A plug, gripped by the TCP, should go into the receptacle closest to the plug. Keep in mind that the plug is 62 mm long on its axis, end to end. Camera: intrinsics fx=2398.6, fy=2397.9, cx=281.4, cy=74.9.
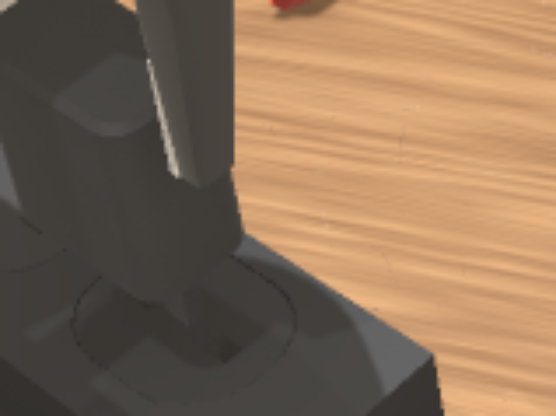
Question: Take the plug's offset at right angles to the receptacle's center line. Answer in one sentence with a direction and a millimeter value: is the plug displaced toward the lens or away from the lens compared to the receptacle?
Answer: It is displaced 4.8 mm away from the lens.
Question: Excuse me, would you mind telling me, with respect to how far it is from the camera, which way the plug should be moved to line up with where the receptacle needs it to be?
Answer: Nearer the camera
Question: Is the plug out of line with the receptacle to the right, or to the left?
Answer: left
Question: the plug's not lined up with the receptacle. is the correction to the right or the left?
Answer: to the right
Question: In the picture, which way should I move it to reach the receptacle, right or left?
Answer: right
